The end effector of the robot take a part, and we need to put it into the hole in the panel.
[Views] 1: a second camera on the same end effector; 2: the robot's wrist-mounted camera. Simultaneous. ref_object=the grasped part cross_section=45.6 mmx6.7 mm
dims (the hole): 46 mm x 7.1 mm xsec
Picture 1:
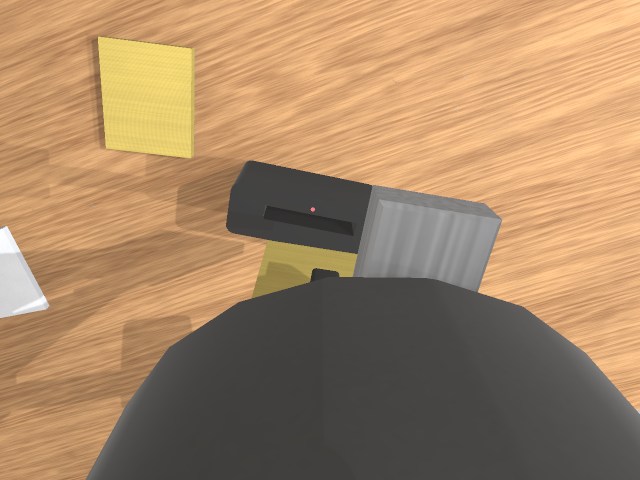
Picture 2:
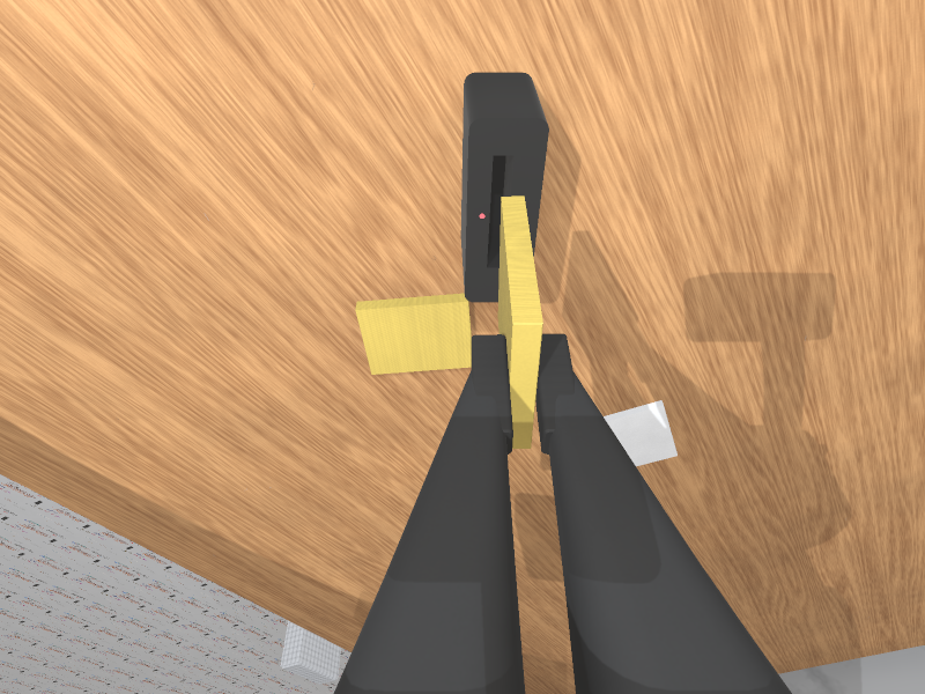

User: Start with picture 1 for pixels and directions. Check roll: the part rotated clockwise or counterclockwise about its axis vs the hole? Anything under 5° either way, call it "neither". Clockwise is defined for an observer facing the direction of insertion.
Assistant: neither
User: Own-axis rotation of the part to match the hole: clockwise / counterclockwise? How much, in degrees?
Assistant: Clockwise, 2°
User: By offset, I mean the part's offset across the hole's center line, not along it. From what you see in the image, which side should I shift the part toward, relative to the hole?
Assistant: The left
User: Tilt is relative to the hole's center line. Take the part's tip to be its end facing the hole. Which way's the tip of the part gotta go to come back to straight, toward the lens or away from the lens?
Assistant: Toward
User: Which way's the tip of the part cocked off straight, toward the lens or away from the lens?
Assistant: Away
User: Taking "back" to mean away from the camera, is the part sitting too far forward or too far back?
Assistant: too far back
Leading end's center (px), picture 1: (320, 255)
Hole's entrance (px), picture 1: (310, 221)
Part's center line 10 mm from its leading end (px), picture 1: (320, 265)
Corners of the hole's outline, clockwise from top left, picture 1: (265, 205), (357, 223), (353, 236), (262, 218)
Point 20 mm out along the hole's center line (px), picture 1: (309, 237)
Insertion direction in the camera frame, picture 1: [0.00, -0.41, 0.91]
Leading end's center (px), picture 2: (510, 261)
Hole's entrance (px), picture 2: (499, 215)
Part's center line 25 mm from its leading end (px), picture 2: (515, 312)
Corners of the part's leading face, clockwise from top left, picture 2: (501, 196), (524, 195), (517, 316), (497, 316)
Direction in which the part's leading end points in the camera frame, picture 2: [0.00, -0.69, 0.72]
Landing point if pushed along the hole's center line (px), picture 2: (500, 203)
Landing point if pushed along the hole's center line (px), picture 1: (320, 223)
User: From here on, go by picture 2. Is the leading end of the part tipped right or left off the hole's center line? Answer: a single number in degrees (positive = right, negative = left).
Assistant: 2
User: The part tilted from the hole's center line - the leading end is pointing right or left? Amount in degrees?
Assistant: Right, 2°
